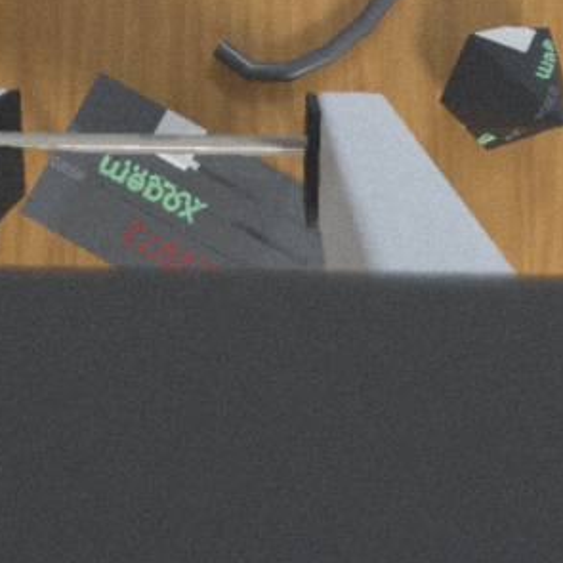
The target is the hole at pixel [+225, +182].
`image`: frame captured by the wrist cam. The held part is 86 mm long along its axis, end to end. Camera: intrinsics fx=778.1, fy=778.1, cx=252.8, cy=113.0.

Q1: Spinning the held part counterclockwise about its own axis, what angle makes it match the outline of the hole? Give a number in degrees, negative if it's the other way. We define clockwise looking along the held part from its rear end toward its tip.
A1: -28

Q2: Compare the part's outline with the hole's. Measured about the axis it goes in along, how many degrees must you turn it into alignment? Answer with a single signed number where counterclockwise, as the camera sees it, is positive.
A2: -28 degrees

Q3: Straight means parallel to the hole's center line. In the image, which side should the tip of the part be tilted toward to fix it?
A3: Left

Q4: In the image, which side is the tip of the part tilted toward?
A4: Right

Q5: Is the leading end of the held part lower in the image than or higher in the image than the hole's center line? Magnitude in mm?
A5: Higher, 7.5 mm

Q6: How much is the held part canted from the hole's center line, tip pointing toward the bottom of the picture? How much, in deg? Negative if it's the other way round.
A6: -1

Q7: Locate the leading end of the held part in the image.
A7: (194, 152)

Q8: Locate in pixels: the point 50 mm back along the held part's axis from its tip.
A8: (160, 145)

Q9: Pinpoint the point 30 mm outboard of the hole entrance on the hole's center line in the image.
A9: (221, 181)

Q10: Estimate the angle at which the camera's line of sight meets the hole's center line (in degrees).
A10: 2°

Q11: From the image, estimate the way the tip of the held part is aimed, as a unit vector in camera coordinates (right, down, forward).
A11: [0.05, 0.08, 1.00]

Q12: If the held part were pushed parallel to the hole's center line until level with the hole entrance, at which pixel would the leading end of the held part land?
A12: (195, 153)

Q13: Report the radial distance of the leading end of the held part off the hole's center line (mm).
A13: 10.7 mm
